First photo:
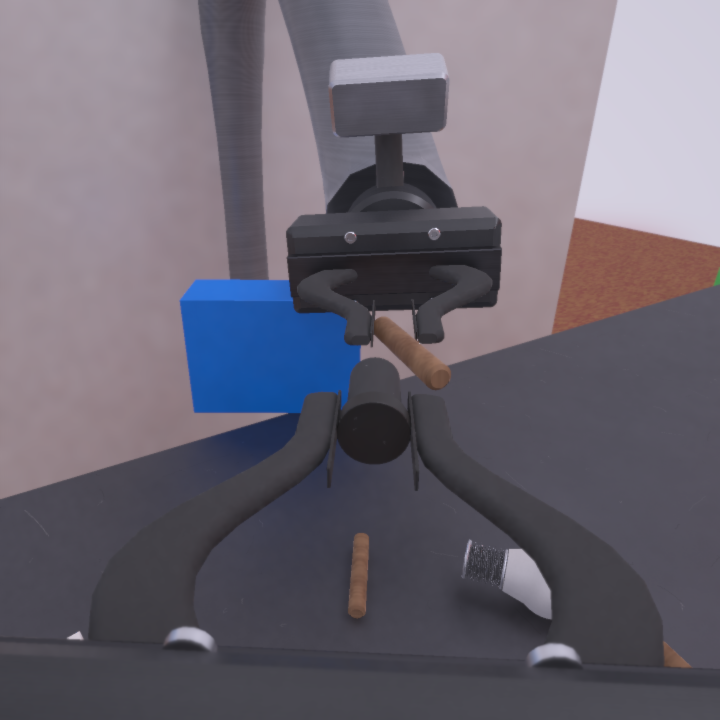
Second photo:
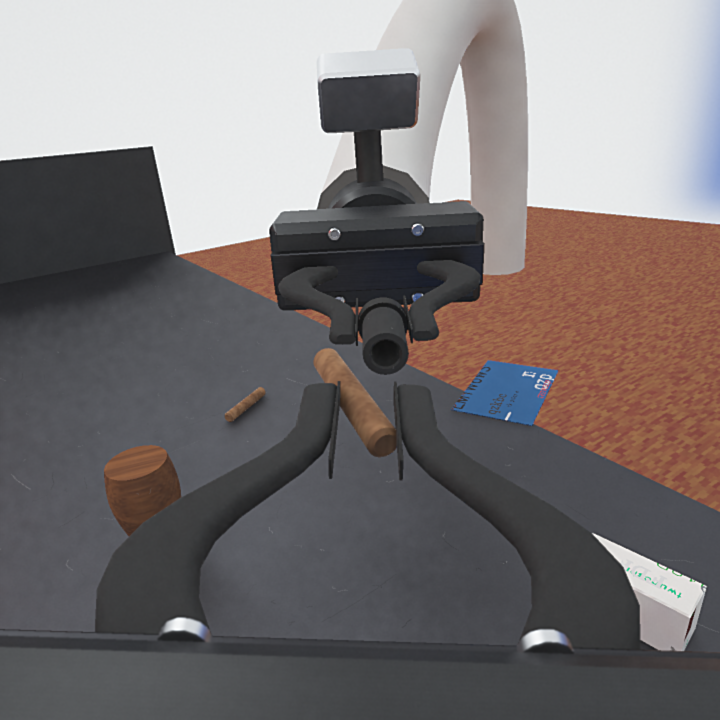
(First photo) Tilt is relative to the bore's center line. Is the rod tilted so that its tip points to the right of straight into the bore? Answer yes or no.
yes

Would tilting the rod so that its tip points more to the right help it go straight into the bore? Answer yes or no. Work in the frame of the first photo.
no

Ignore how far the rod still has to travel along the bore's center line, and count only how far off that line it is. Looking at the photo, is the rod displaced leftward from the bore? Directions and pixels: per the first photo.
No

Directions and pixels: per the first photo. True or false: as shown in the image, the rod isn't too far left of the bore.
True

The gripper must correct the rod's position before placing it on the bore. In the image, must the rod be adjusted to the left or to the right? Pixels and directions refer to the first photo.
To the left
